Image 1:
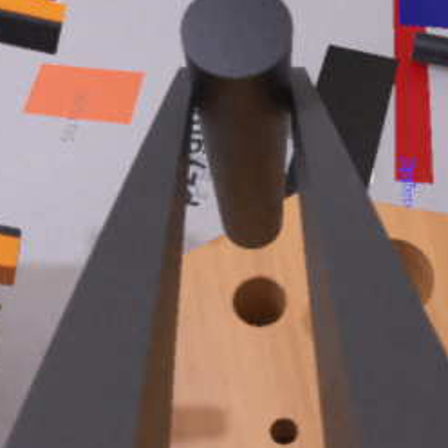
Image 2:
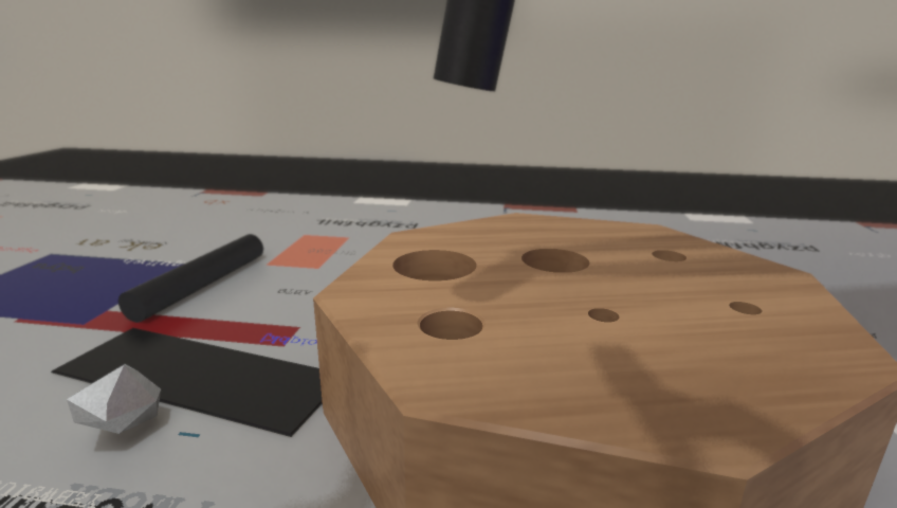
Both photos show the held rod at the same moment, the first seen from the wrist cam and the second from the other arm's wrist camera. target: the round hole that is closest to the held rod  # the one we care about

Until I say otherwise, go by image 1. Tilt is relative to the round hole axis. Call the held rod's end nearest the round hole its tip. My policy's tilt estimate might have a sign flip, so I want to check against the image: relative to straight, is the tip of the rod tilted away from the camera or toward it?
The tip is tilted away from the camera.
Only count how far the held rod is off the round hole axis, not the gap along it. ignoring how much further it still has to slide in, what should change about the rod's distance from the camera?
make it farther
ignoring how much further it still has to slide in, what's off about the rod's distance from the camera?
it's too close
